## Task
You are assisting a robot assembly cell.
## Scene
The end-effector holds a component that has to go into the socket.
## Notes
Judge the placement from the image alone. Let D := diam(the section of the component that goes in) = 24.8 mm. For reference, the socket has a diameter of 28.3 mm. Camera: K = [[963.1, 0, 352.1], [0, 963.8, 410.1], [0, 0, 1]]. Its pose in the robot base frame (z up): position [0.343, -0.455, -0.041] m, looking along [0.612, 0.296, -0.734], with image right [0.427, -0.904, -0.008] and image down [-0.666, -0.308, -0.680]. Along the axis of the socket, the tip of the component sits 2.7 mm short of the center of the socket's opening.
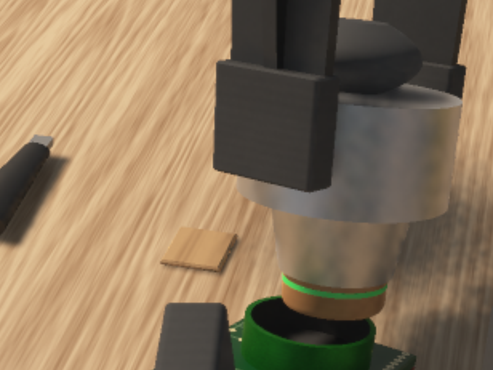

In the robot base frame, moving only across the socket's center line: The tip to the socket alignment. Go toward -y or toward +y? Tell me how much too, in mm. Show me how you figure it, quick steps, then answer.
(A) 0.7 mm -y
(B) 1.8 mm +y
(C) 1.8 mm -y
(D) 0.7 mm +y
Move to the right ≈ -4.5 mm, along [0.35, -0.93, -0.14]
Move further from the camera ≈ -6.3 mm, along [0.86, 0.38, -0.35]
y: -4.5 × -0.93 + -6.3 × 0.38 = 1.8 mm
So: B
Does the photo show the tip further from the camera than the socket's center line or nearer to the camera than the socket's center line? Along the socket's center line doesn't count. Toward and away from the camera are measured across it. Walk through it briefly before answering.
Tip at (332,302), socket at (311,320)
Gap along the axis ≈ 2.7 mm
Pushed straight in, it lands at (331,313)
Its miss has a component of 9.8 px further from the camera
Scale that way ≈ 1.55 px/mm
Offset = 9.8 / 1.55 = 6.3 mm
So: further
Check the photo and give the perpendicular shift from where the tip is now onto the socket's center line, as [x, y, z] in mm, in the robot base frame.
[-7.0, 1.7, 2.9]
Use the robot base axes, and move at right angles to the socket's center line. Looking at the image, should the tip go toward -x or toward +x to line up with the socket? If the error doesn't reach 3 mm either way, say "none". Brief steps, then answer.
Move to the right ≈ -4.5 mm, along [0.35, -0.93, -0.14]
Move further from the camera ≈ -6.3 mm, along [0.86, 0.38, -0.35]
x: -4.5 × 0.35 + -6.3 × 0.86 = -7.0 mm
So: -x
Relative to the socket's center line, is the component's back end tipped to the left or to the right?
left
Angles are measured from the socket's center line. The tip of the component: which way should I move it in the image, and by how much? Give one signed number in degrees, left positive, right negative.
3°
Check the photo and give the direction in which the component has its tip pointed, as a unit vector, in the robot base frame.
[-0.38, -0.06, -0.92]
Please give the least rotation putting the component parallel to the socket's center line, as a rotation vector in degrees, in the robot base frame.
[3, 0, -1]
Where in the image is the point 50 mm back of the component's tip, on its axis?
(353,84)
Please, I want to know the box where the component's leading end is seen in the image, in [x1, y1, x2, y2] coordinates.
[283, 286, 381, 320]
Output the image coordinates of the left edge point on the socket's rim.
(251,310)
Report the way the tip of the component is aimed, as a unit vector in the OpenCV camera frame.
[-0.10, 0.90, 0.43]
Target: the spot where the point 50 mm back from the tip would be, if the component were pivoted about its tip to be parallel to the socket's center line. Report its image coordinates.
(366,86)
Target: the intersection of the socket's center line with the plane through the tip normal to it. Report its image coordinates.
(312,309)
